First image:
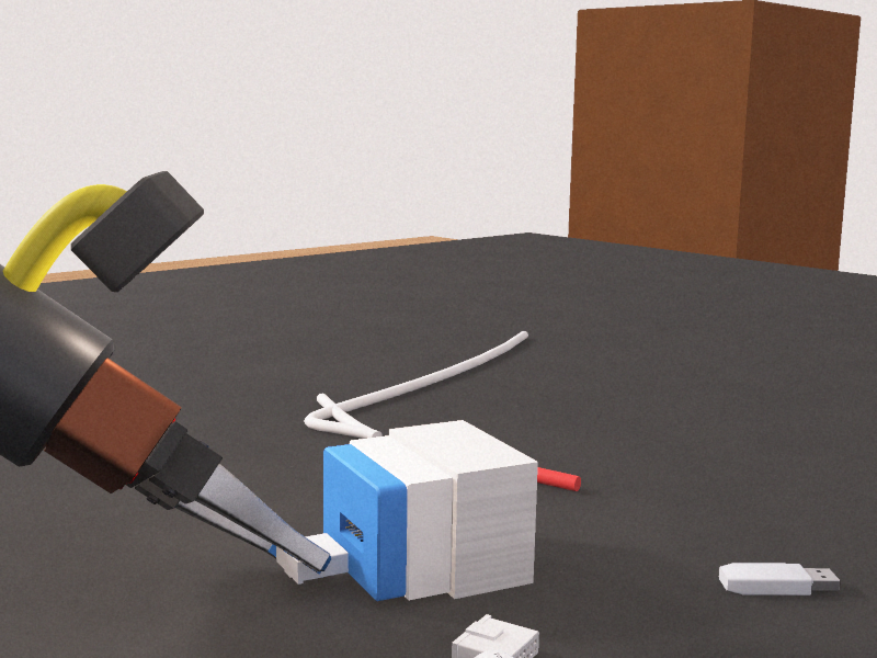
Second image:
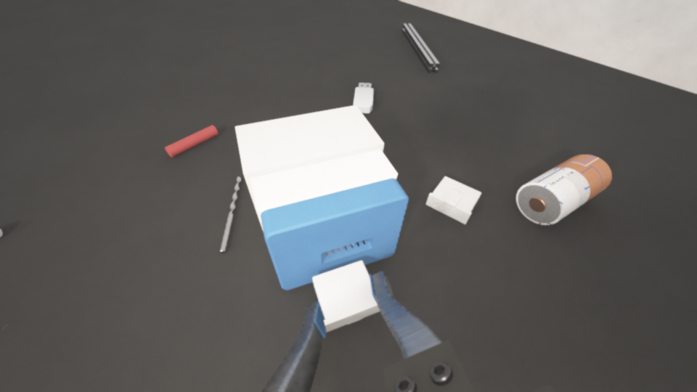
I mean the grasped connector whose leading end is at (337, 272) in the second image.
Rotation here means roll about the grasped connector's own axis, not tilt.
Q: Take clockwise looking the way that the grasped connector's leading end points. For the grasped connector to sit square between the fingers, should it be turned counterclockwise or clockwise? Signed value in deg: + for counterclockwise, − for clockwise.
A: 22
